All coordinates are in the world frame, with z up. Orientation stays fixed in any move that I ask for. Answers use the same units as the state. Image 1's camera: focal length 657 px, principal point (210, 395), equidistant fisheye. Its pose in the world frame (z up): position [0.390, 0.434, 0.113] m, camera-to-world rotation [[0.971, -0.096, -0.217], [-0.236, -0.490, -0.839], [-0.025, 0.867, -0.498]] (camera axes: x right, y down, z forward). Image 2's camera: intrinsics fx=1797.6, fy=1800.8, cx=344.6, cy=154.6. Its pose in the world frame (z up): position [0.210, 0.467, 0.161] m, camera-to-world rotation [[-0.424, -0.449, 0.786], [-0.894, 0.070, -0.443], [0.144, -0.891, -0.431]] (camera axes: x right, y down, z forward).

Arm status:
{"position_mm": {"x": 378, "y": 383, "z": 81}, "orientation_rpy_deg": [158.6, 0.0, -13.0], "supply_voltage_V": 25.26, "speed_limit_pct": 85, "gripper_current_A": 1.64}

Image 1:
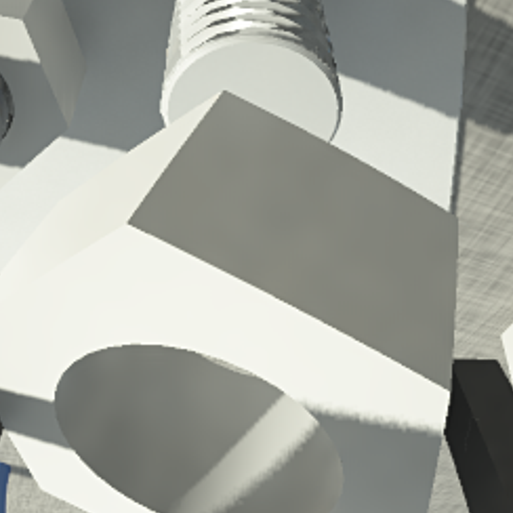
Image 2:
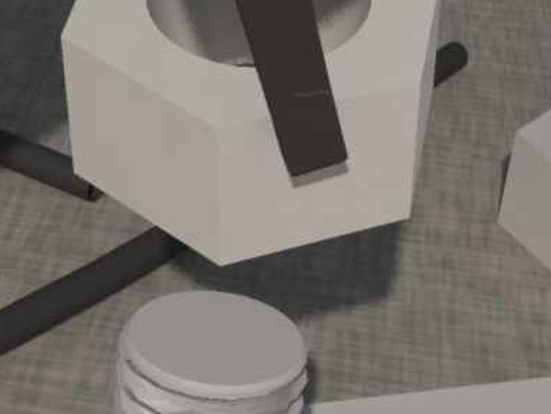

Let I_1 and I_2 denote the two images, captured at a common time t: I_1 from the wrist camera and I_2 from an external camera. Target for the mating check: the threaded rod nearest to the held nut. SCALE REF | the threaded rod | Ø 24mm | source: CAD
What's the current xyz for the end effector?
{"x": 378, "y": 383, "z": 81}
